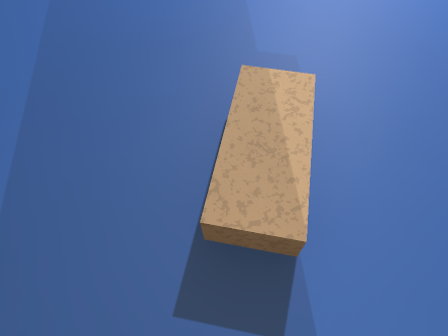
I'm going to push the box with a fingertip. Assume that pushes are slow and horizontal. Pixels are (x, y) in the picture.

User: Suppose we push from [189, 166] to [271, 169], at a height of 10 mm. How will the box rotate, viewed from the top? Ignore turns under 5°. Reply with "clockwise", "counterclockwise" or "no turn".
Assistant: counterclockwise
